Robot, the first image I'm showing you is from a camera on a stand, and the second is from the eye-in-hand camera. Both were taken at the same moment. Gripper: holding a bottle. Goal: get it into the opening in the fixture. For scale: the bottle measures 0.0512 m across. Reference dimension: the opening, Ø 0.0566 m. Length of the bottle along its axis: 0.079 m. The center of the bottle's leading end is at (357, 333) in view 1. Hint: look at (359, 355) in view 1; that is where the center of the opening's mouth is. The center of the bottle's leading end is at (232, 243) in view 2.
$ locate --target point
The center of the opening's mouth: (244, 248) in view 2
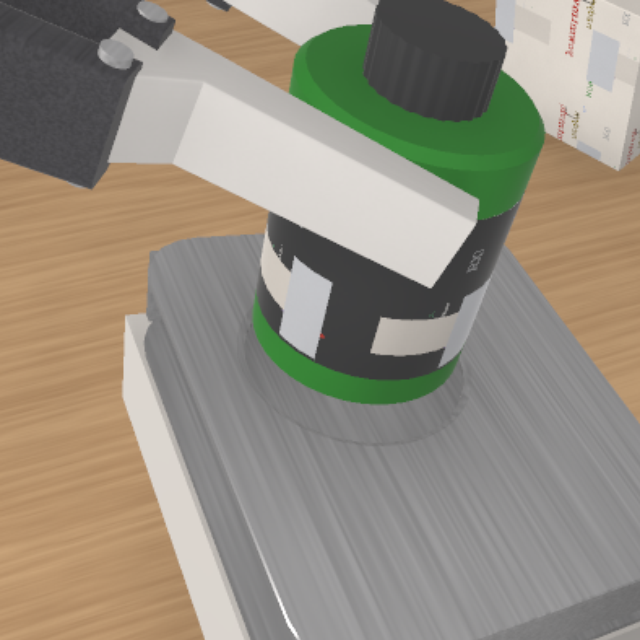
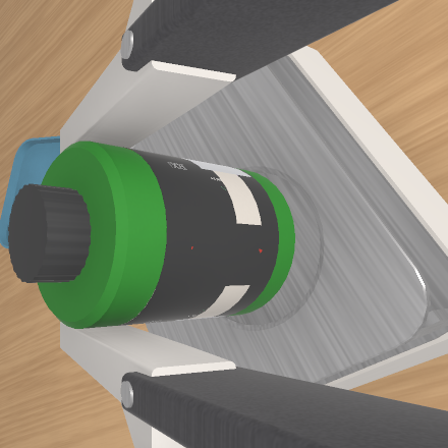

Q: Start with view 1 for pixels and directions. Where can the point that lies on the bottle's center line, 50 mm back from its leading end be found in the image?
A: (405, 160)
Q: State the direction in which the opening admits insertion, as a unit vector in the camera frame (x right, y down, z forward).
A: [-0.31, 0.68, 0.66]
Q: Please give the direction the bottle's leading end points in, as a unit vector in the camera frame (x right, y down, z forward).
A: [-0.31, 0.68, 0.67]
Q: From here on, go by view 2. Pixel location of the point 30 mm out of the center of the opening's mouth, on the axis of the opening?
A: (185, 247)
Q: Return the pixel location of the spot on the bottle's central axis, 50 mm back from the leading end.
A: (118, 237)
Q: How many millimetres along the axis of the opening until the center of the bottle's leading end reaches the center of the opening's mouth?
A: 8.7 mm
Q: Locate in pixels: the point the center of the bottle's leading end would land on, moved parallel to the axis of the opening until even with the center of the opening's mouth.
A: (248, 243)
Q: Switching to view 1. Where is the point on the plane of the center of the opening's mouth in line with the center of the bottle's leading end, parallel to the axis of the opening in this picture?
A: (350, 358)
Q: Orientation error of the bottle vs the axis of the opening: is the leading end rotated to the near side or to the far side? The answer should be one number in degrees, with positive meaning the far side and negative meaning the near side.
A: 0
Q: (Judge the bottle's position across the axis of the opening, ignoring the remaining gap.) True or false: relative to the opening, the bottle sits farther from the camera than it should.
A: False
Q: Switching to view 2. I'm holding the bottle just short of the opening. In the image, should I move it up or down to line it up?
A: down
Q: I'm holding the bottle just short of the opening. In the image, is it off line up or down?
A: up
